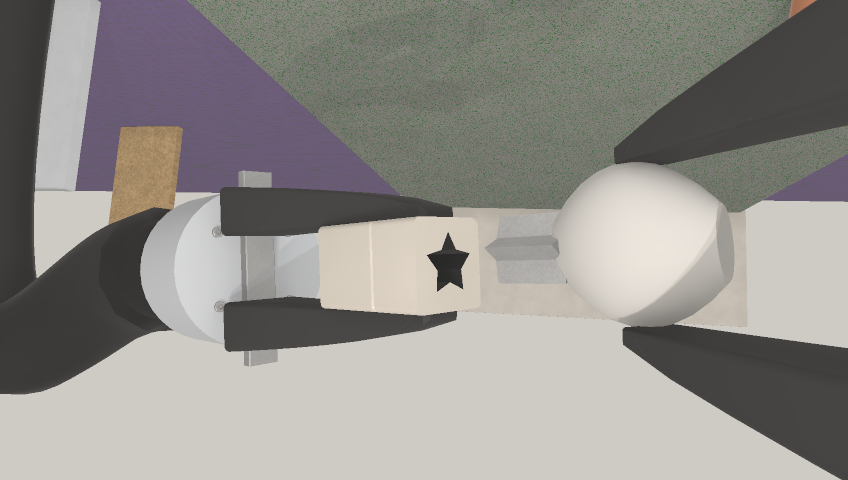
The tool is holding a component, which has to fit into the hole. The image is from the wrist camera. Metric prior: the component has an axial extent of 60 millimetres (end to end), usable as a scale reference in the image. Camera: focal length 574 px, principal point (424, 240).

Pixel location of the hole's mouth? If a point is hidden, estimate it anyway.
(449, 264)
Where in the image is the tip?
(505, 250)
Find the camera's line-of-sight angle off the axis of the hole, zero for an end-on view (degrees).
46°
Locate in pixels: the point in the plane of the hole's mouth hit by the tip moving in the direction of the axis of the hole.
(452, 252)
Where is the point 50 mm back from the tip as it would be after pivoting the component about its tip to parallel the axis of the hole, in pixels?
(679, 244)
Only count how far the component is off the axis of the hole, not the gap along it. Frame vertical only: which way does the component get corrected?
Toward the bottom
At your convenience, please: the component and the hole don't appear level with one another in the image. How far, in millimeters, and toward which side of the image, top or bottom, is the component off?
Toward the top, 3.6 mm
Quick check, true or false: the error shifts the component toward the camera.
False
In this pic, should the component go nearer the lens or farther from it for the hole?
Nearer
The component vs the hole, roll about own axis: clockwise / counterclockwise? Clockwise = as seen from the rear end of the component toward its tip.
Counterclockwise
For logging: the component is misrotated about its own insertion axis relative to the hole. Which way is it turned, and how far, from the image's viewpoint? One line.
counterclockwise 12 degrees
